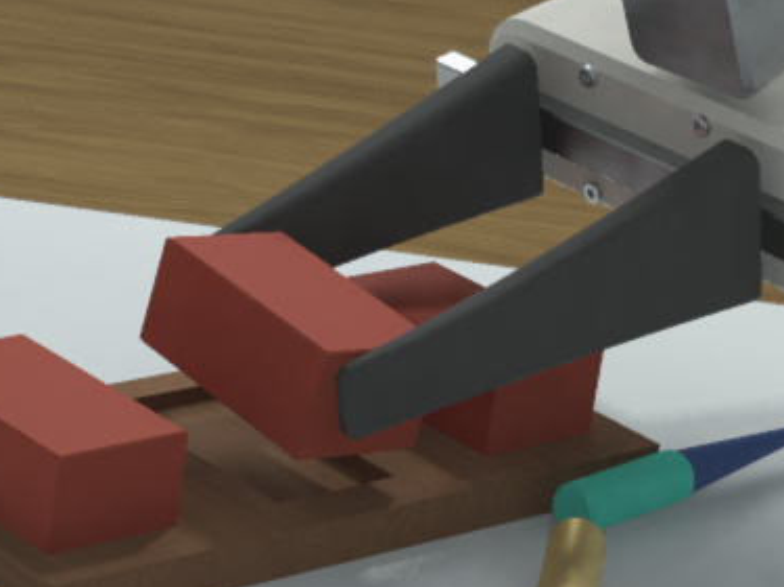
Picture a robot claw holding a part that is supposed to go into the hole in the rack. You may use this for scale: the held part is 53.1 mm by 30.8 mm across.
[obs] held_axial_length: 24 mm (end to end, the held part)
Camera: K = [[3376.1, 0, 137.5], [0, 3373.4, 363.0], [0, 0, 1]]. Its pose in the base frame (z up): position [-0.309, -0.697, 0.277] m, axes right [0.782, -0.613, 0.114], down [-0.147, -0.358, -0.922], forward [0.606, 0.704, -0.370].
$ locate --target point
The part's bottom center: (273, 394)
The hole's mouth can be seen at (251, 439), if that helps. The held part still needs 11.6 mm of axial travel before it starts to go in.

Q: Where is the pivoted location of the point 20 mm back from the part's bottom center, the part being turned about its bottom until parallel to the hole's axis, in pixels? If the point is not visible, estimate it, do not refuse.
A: (286, 302)
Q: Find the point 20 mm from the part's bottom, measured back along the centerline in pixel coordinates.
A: (299, 305)
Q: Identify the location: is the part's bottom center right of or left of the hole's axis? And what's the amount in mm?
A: Right, 3.2 mm
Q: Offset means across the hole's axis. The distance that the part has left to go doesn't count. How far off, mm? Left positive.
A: -3.2 mm
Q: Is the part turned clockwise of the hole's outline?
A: Yes.
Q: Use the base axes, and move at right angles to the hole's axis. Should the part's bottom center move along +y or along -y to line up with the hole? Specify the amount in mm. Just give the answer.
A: +y, 4.4 mm
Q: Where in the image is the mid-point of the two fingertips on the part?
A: (250, 352)
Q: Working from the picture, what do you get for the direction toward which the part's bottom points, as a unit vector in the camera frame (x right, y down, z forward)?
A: [-0.24, 0.89, 0.38]
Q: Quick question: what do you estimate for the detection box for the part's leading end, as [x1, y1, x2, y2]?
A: [141, 334, 408, 460]
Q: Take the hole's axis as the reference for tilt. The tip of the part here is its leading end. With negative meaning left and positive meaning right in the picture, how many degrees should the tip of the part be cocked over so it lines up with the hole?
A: 7°
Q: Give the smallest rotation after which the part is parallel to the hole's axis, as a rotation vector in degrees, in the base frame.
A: [-6, -5, 0]
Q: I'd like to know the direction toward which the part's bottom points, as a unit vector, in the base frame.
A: [-0.09, 0.10, -0.99]
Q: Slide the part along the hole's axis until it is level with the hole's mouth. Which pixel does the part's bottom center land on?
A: (266, 447)
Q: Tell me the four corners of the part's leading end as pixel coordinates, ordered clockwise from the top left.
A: (141, 341), (252, 334), (408, 449), (296, 460)
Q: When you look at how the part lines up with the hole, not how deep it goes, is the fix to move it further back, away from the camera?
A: Yes
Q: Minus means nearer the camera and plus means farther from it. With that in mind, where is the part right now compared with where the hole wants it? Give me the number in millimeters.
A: -3.0 mm
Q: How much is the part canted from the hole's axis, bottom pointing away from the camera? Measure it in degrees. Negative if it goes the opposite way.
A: +1
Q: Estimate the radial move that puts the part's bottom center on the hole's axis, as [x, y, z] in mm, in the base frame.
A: [-0.3, 4.4, 0.0]
